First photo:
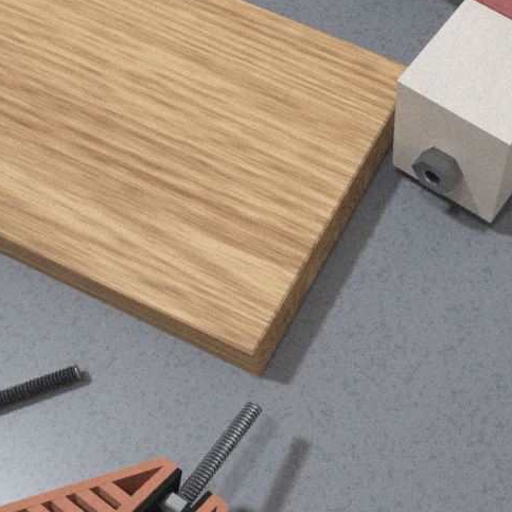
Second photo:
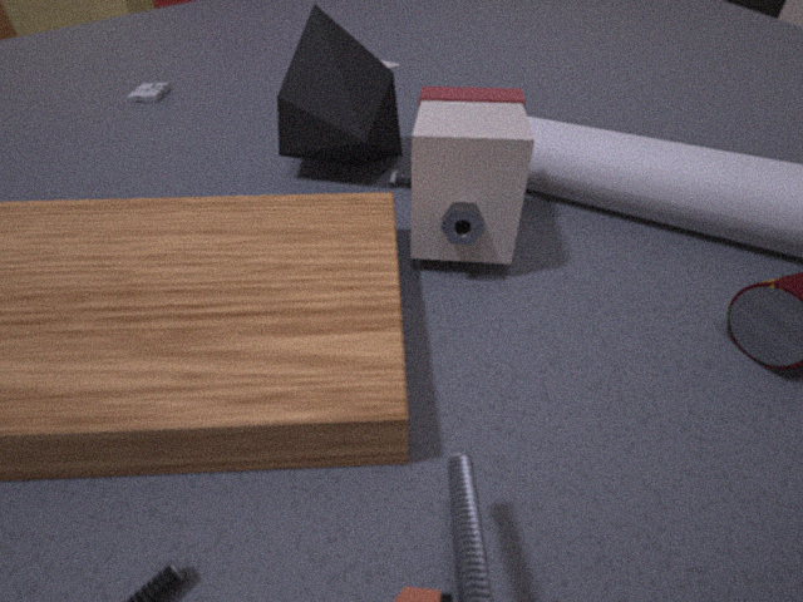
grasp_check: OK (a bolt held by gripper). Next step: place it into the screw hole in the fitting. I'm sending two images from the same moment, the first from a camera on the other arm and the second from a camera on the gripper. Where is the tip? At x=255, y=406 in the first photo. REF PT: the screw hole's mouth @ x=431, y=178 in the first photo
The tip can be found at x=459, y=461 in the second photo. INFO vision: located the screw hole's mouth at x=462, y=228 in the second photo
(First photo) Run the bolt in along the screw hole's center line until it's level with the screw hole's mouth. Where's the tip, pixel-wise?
x=431, y=178
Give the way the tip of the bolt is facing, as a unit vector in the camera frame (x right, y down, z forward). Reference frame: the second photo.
[0.04, -0.42, 0.91]
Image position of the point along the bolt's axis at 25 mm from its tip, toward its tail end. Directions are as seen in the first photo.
x=184, y=498
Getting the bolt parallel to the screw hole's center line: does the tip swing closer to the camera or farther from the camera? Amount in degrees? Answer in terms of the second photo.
closer, 14.6°
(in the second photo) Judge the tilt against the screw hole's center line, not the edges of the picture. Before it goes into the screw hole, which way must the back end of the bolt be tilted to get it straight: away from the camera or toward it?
The back end must be tilted 14.6° away from the camera.
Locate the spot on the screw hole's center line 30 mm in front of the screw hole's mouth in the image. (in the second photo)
x=461, y=297
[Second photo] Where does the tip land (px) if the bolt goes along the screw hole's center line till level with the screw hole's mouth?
x=462, y=228
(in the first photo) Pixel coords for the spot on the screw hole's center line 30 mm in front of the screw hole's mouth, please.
x=361, y=269
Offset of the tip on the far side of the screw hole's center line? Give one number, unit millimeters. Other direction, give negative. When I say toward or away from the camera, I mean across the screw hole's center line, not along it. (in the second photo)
0.0
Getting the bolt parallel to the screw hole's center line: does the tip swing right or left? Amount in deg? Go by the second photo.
right, 5.2°
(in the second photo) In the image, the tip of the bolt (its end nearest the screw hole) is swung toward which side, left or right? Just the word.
left
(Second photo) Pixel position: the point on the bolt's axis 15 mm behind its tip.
x=469, y=554
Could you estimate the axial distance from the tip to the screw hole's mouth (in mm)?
70.0 mm
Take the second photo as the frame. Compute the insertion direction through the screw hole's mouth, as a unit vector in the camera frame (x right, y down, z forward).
[0.11, -0.64, 0.76]
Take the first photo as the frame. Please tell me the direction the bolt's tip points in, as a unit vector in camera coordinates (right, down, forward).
[0.49, -0.61, 0.63]
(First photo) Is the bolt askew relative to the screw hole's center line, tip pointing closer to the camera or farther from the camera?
farther
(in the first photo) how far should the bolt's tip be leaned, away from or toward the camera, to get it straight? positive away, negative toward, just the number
-15.5°
